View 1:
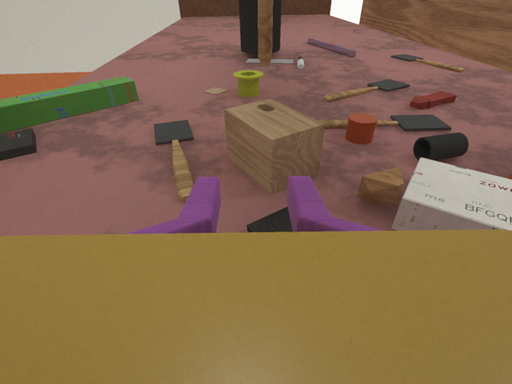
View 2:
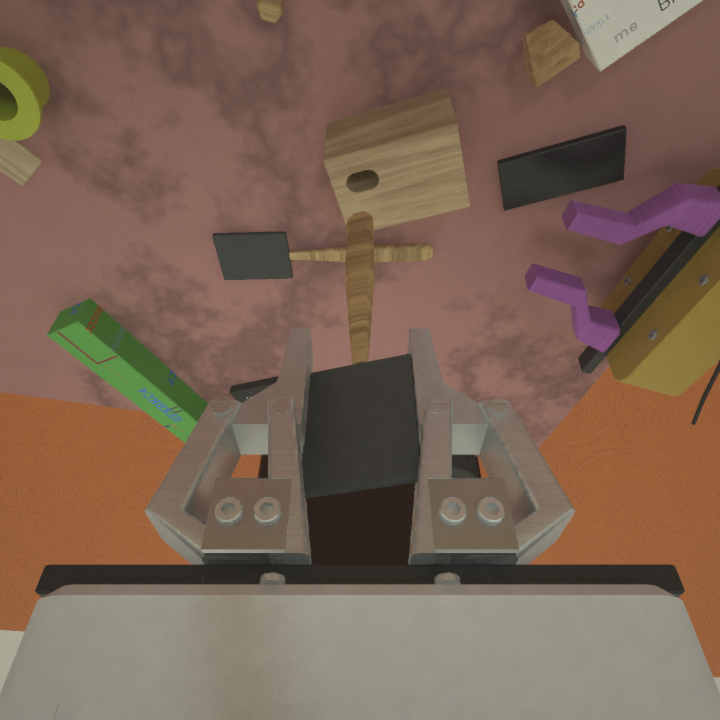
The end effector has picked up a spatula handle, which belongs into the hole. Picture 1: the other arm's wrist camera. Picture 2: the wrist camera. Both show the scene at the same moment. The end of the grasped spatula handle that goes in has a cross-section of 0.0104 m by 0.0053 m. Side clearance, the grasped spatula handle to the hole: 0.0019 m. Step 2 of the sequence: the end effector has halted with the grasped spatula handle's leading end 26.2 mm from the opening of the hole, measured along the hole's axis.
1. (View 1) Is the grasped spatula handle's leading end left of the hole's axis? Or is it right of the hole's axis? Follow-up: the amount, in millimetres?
Left, 1 mm

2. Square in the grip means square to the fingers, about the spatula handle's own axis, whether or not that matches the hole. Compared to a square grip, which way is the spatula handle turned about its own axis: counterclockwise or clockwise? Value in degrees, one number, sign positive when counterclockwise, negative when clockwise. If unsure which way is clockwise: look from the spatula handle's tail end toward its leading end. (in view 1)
16.2
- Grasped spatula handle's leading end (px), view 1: (265, 65)
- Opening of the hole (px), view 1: (265, 107)
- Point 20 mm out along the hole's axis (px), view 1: (266, 76)
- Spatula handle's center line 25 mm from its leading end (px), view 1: (265, 17)
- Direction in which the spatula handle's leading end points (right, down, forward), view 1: [0.02, 0.81, 0.59]
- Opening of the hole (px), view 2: (362, 181)
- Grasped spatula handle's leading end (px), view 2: (359, 215)
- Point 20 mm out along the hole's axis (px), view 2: (362, 206)
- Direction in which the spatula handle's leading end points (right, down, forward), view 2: [0.00, -0.73, 0.68]
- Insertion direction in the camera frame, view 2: [0.00, -0.73, 0.68]
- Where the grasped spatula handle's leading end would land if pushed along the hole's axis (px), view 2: (360, 182)
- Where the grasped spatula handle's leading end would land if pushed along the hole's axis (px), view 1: (264, 107)

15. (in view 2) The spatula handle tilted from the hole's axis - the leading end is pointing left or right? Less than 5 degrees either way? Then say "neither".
neither

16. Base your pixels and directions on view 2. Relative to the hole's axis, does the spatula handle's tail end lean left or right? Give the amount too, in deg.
Right, 0.1 degrees
